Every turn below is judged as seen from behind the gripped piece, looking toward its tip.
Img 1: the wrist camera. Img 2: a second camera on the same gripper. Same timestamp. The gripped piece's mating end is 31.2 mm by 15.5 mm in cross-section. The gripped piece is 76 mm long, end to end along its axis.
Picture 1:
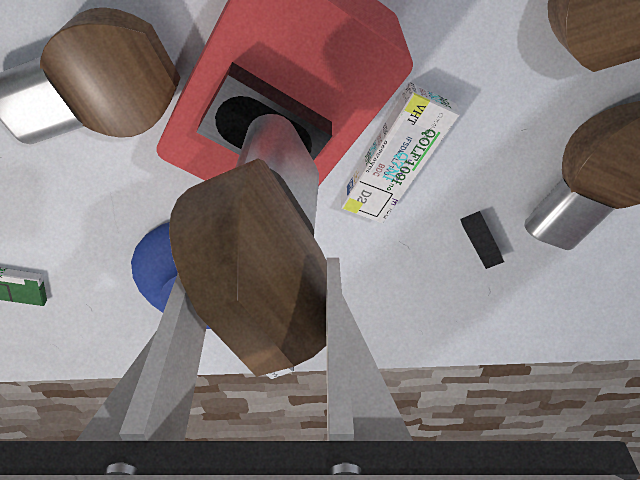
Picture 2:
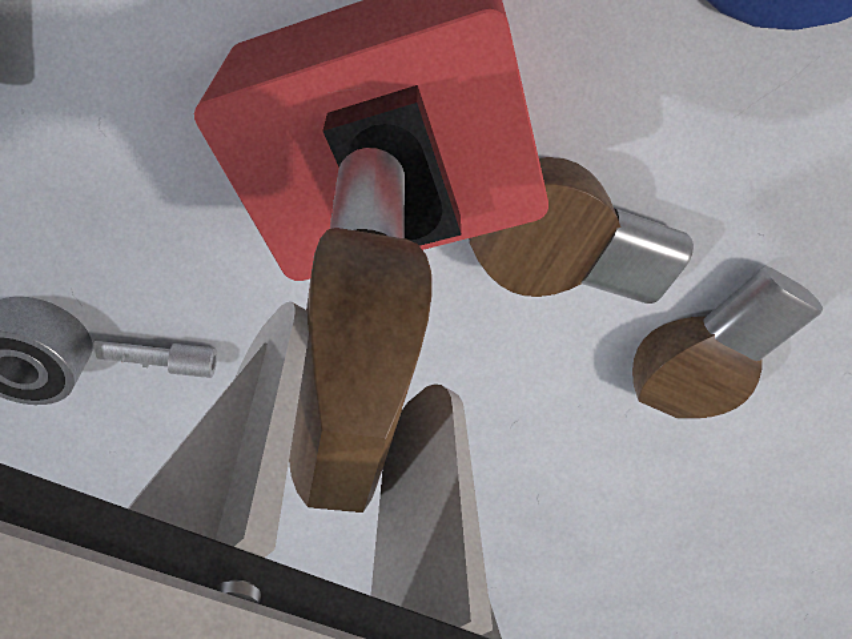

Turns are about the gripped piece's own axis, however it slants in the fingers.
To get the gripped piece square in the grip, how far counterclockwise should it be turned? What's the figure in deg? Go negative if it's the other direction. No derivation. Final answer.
-26
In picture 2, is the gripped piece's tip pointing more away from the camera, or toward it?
Away
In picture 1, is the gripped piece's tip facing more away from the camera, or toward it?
Away
